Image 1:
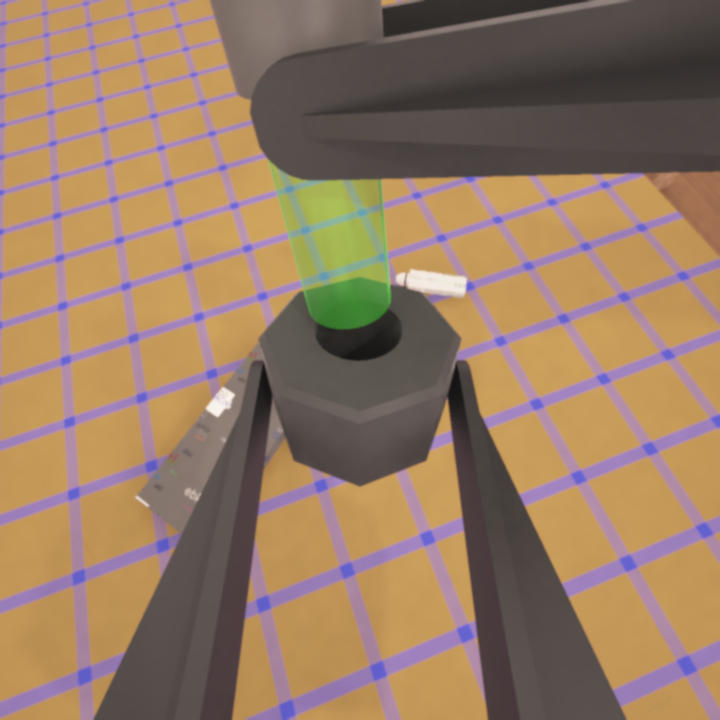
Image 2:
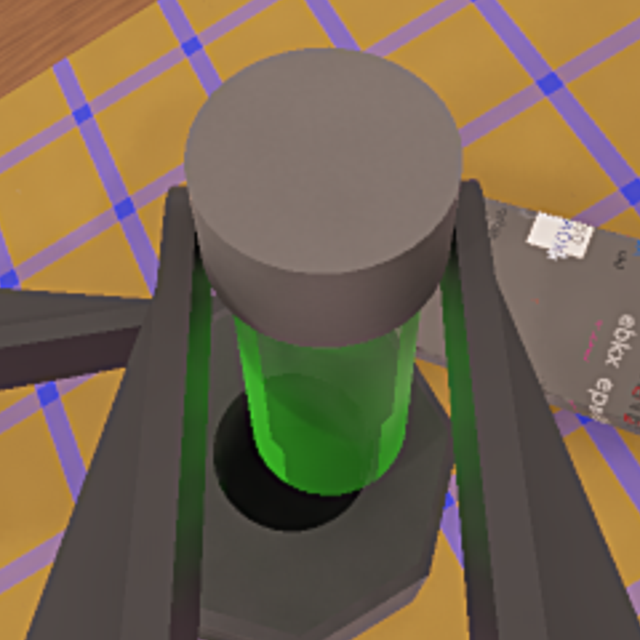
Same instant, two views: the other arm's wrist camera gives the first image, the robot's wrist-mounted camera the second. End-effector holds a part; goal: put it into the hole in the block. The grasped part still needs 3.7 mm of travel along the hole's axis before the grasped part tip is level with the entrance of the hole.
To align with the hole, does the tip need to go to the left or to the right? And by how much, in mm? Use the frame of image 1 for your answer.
Right, 2.2 mm
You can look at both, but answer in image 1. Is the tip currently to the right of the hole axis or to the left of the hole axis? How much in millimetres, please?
Left, 2.2 mm
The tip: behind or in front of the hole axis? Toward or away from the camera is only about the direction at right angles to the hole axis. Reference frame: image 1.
Behind
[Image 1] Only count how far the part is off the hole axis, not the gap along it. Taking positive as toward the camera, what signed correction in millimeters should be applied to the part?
+5.6 mm
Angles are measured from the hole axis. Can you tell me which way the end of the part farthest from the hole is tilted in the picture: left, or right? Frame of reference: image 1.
Left
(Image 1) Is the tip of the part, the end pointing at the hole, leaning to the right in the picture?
Yes
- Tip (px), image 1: x=349, y=303
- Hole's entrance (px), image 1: x=358, y=328
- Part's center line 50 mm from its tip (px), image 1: x=310, y=78
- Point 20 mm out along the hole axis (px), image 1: x=358, y=262
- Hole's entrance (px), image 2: x=292, y=449
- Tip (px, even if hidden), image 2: x=329, y=422
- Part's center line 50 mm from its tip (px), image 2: x=325, y=236
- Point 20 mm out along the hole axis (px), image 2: x=289, y=410
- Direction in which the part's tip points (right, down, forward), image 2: [0.00, 0.56, 0.83]
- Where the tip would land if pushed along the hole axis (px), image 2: x=329, y=429
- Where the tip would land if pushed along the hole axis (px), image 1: x=350, y=314
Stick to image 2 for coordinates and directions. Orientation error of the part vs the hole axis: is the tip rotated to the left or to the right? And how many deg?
Right, 1°
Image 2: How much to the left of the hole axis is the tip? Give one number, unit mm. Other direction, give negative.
-5.2
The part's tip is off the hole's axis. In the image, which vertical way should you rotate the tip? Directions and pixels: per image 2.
Up
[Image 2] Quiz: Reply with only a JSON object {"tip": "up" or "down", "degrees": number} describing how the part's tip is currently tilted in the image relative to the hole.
{"tip": "down", "degrees": 7}
